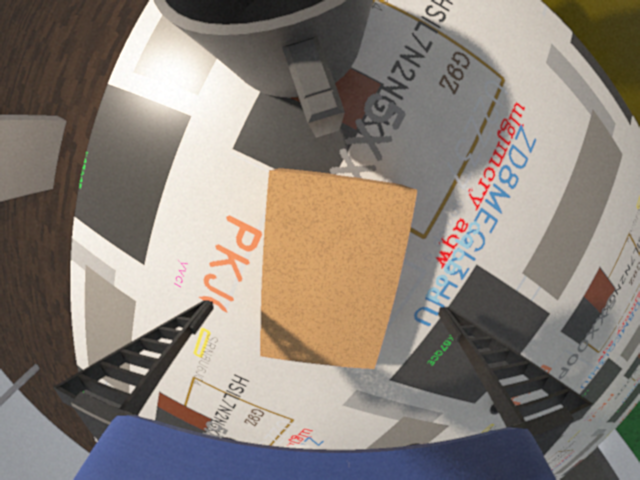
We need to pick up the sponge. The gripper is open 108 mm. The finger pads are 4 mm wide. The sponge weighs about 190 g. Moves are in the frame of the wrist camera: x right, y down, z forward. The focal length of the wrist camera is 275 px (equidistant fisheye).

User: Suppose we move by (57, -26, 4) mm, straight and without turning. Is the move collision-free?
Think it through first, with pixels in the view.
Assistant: Path of the gripper's tip: (326, 311) to (440, 252)
Height above the table: 51 mm to 38 mm
Nothing is in the way.
Answer: Yes.

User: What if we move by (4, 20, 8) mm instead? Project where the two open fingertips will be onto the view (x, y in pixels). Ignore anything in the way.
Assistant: (229, 337) and (436, 342)

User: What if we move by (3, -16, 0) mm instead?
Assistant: (219, 272) and (446, 277)
